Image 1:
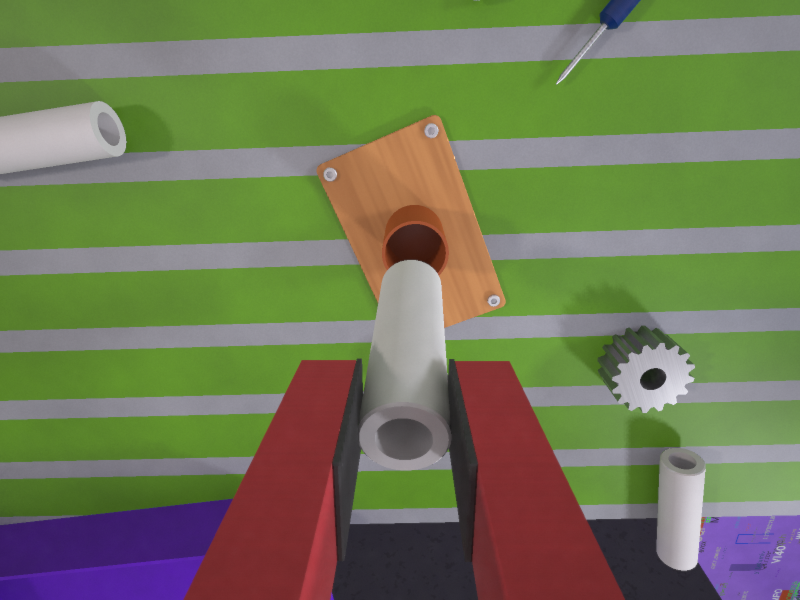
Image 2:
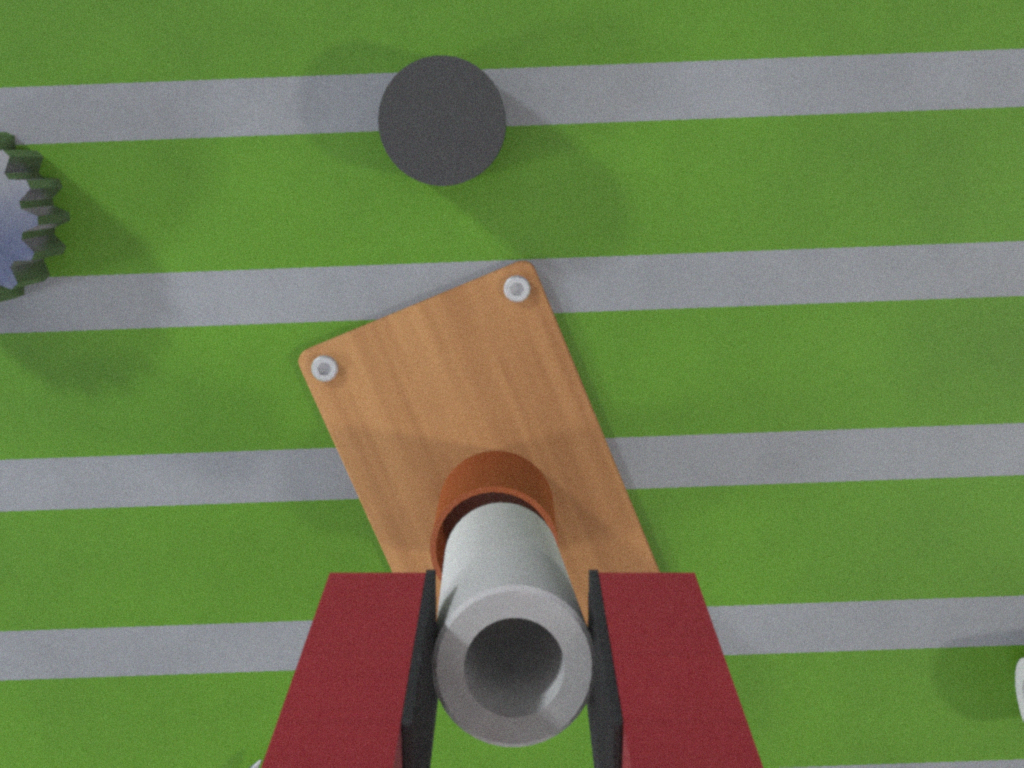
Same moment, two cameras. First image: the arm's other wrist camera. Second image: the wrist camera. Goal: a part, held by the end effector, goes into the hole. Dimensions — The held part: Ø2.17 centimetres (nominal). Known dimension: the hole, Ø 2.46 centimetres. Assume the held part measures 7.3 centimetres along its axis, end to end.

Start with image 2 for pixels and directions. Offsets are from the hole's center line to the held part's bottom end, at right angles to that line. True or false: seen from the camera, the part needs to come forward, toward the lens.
False

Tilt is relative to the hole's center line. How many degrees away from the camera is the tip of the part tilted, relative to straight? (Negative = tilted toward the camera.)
7.4°

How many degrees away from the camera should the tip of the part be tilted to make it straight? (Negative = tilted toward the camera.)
-7.4°

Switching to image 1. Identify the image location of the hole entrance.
(415, 253)

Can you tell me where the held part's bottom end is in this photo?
(411, 287)

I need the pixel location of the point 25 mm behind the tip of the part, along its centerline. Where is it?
(409, 324)

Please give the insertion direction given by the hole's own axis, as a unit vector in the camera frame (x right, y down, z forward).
[0.01, -0.38, 0.92]

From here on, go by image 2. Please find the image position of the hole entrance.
(494, 548)

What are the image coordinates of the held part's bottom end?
(501, 559)

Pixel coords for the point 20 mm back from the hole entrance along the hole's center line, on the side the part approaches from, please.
(492, 580)

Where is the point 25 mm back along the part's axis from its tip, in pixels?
(505, 587)

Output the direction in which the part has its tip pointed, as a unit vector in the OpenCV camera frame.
[-0.03, -0.05, 1.00]

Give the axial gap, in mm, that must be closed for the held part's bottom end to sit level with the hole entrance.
23.0 mm

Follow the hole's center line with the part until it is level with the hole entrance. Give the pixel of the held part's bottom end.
(502, 523)

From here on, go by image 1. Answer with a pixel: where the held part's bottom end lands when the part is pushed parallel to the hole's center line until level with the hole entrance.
(410, 266)
